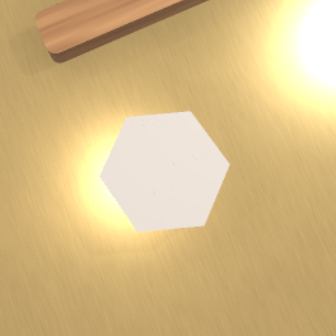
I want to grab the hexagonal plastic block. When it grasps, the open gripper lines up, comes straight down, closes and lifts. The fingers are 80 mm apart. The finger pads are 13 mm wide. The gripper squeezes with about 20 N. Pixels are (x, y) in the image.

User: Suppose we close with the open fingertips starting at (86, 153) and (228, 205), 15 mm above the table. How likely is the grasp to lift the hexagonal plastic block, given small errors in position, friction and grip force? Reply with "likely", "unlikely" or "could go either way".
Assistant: likely
